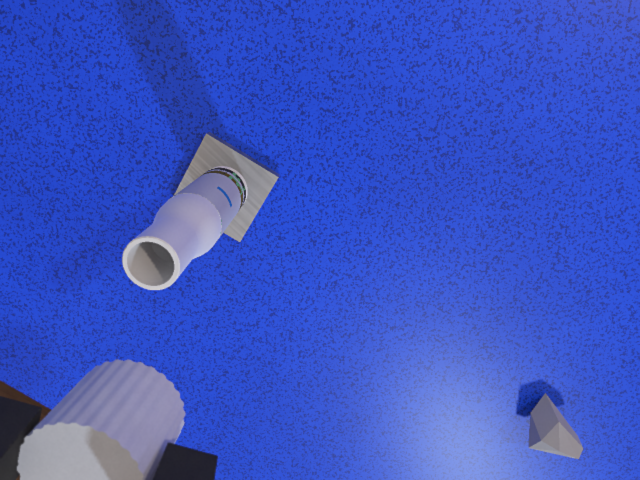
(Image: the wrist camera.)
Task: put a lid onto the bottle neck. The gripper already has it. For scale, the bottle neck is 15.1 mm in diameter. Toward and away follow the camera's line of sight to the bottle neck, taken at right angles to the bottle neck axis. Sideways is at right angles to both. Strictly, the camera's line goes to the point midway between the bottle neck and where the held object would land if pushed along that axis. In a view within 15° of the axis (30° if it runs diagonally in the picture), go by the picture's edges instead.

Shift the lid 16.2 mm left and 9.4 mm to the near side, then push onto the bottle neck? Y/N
No. Tilt the lid's rear end 3° right, pivoting on its leading end. Then make that move, and slide it straight on.
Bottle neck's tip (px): [150, 264]
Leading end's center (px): [131, 407]
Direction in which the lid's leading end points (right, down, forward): [0.09, -0.31, 0.95]
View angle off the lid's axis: 45°
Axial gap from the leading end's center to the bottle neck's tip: 33.3 mm
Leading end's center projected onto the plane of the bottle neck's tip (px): [182, 324]
